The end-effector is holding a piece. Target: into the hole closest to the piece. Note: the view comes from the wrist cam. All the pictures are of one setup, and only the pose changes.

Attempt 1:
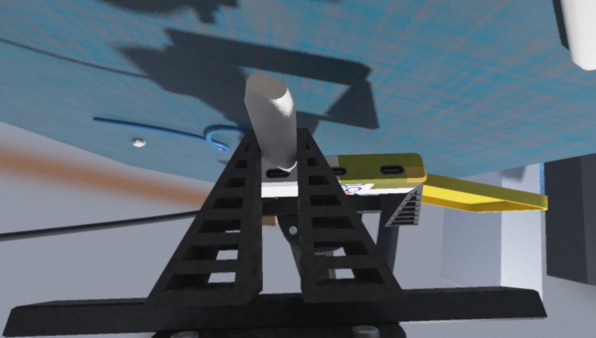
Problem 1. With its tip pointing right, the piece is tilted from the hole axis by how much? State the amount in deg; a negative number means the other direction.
1

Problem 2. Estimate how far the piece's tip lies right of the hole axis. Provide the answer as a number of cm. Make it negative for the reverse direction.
0.18

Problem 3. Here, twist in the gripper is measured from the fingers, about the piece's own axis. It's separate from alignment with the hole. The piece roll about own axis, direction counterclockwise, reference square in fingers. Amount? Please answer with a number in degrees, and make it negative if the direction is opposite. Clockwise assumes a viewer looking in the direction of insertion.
-31

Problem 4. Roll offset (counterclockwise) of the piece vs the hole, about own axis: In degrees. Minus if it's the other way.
-31
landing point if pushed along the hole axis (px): x=282, y=173

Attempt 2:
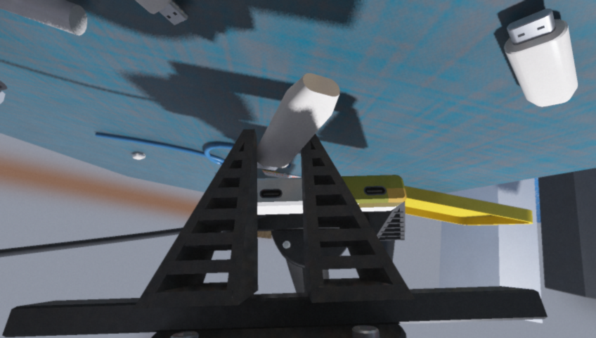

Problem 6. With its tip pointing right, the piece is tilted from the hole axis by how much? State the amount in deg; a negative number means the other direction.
-21

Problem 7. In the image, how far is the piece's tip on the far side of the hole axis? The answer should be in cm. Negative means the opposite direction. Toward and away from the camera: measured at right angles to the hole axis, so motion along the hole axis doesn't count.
0.33

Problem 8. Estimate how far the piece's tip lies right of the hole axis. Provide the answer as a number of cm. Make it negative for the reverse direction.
0.09

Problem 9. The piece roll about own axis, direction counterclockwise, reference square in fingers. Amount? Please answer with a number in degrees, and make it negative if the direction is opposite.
0

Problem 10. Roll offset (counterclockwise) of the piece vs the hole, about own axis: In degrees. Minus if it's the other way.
0
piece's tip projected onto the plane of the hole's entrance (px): x=271, y=186

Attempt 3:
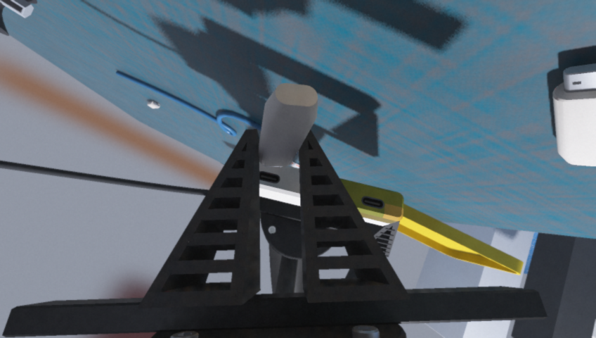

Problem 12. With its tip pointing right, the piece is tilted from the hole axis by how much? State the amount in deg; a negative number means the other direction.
-7

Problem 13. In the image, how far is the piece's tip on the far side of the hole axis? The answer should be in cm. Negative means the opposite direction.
0.02

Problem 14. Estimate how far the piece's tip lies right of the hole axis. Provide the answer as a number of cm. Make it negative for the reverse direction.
0.19

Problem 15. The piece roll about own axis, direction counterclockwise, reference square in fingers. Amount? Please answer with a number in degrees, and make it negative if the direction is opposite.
0

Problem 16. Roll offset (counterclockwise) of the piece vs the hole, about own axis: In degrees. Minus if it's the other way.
14
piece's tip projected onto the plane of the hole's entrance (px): x=273, y=176
